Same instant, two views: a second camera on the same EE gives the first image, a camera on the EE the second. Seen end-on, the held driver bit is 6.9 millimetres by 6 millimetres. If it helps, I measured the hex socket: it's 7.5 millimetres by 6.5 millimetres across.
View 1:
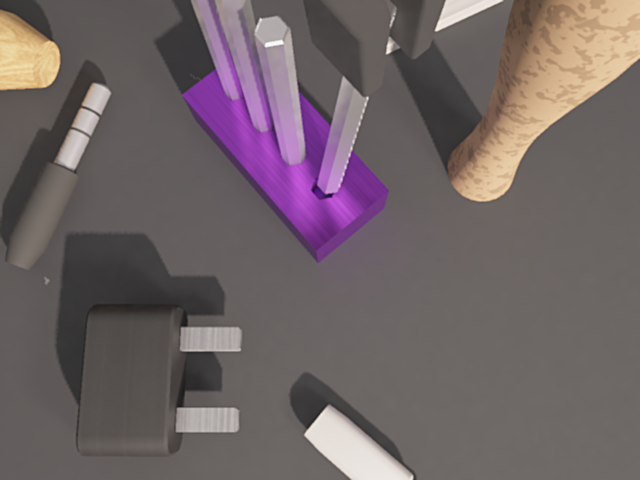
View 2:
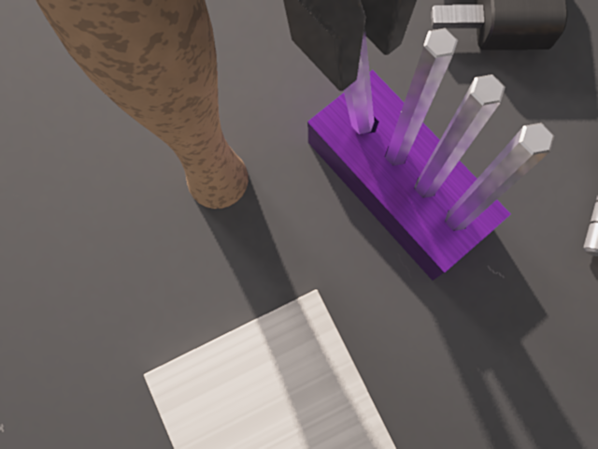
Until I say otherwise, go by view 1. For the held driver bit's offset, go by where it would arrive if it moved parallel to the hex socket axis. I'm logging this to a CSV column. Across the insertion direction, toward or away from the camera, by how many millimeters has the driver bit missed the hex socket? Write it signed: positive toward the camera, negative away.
-1

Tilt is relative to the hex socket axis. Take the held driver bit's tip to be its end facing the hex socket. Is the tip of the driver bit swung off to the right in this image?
No.
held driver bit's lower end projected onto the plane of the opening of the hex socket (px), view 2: (362, 126)
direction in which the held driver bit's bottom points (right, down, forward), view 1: [-0.10, 0.33, 0.94]
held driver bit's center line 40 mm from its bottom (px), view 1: (349, 110)
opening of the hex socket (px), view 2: (367, 123)
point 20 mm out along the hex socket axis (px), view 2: (373, 95)
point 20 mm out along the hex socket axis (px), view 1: (322, 164)

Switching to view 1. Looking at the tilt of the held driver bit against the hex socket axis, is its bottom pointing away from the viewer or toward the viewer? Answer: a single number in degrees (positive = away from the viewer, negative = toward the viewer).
-6.1

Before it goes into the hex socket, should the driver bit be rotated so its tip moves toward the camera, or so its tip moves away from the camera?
It should be rotated so its tip moves away from the camera.
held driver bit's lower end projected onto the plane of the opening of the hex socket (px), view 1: (329, 185)
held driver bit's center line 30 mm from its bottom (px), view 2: (357, 92)
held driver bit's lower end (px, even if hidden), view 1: (329, 183)

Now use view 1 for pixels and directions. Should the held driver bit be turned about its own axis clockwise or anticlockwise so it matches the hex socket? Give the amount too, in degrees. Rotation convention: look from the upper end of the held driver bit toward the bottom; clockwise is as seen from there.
0.0 deg
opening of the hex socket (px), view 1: (323, 188)

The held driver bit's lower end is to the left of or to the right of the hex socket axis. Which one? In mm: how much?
right, 2 mm

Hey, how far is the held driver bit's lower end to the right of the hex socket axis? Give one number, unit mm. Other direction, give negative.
2
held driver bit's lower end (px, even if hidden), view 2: (362, 124)

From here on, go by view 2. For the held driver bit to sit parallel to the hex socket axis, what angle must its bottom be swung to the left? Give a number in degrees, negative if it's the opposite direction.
5.6
